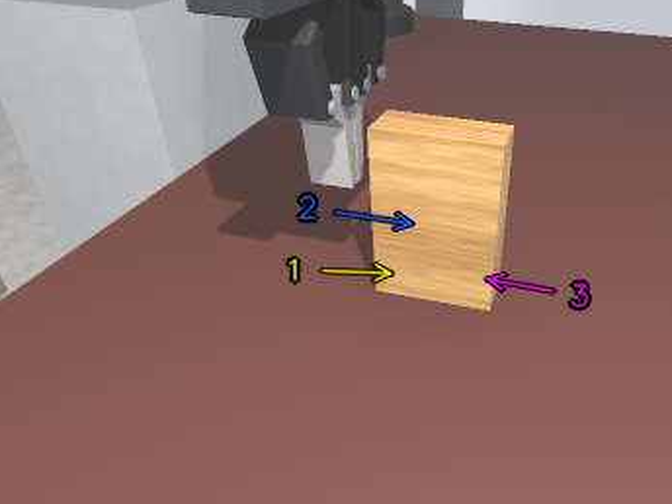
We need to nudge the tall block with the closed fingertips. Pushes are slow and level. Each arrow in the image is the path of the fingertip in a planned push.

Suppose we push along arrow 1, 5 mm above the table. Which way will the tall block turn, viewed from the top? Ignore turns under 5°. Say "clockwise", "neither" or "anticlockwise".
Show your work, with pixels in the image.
The push goes from (322, 270) to (390, 273).
In the image, it goes mostly right.
The center of mass is at (440, 213). Projected to the push's height, it's at (438, 275).
The push's line passes through the center of mass.
Pushing right, through the center of mass, slides it with almost no turn.
Answer: neither
